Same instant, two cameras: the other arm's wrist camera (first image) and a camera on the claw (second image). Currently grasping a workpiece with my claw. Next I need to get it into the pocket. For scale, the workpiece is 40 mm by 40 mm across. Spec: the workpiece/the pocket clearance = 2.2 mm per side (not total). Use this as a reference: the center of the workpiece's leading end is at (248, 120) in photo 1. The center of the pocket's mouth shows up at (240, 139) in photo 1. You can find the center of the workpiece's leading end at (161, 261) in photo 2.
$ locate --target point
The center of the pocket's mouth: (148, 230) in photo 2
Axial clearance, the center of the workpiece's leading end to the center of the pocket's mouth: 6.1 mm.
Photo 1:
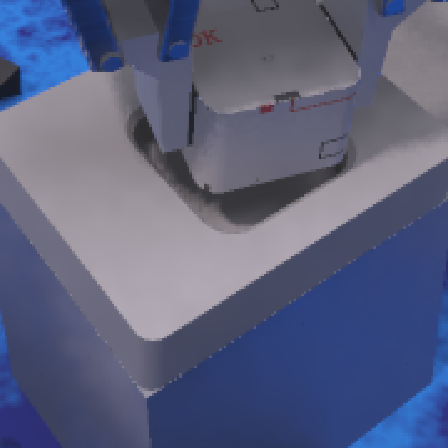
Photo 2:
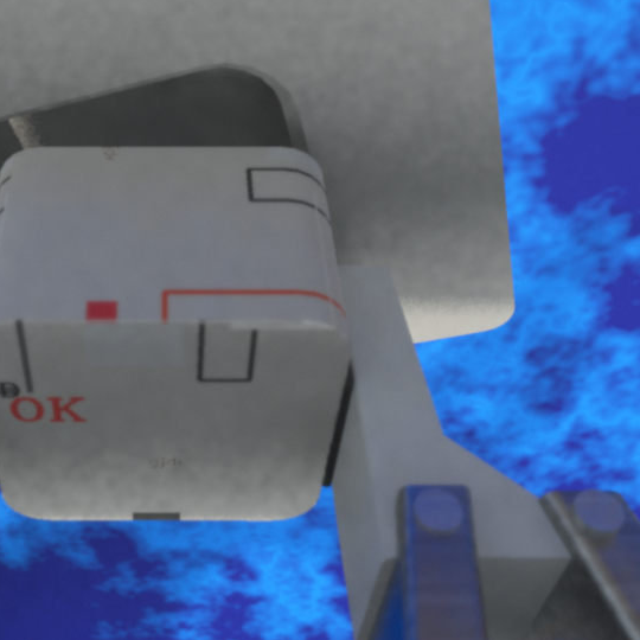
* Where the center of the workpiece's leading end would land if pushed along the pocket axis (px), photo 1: (247, 137)
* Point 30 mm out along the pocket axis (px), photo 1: (248, 55)
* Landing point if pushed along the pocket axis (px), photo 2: (161, 230)
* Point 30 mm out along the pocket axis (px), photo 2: (141, 408)
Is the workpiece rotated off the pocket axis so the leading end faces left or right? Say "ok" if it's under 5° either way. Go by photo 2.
ok
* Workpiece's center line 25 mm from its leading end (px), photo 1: (257, 49)
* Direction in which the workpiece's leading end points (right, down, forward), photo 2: [0.01, -0.73, 0.68]
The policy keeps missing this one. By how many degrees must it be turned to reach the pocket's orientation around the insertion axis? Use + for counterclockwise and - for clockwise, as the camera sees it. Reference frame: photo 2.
17°
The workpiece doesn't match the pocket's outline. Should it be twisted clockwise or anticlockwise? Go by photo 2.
anticlockwise
